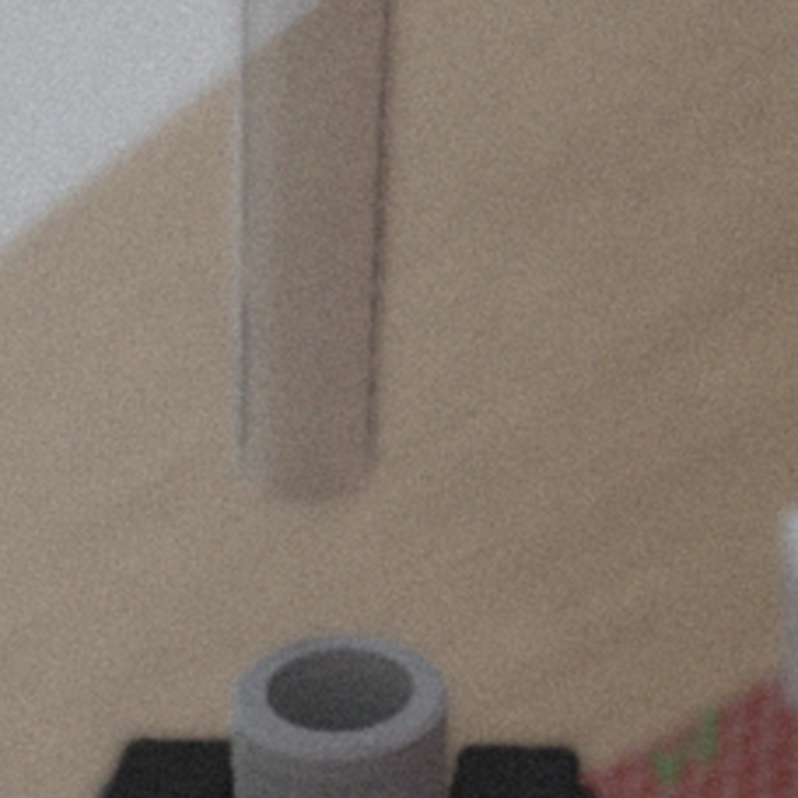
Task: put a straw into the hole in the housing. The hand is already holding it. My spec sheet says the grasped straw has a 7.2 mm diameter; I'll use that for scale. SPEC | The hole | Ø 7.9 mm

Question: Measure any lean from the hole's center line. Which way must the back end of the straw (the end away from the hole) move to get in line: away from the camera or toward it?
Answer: Away from the camera
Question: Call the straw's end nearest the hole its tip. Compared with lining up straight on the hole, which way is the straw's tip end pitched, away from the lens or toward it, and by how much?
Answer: Away from the lens, 8°
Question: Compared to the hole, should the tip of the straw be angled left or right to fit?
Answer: Right.
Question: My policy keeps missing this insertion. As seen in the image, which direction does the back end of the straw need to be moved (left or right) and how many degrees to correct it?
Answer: Left, 3 degrees
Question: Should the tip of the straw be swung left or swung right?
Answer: It should be swung right.
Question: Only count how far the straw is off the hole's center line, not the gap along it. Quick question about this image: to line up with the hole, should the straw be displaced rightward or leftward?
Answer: It should be displaced rightward.
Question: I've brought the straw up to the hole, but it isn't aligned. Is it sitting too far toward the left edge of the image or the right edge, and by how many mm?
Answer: The left edge, 1.4 mm
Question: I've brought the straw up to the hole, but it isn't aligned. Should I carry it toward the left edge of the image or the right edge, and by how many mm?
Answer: The right edge, 1.4 mm
